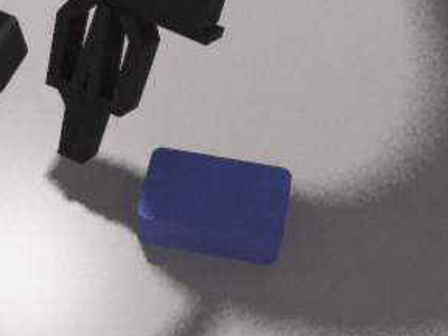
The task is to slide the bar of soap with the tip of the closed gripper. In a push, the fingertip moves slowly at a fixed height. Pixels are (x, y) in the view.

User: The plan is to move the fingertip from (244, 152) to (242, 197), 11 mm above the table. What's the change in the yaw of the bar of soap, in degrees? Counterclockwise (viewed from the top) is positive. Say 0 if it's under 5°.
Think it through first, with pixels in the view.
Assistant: In the view, it goes mostly down.
The center of mass is at (213, 205).
The push's line passes right of the center of mass.
Pushing down, right of the center of mass, turns it clockwise.
Answer: -25
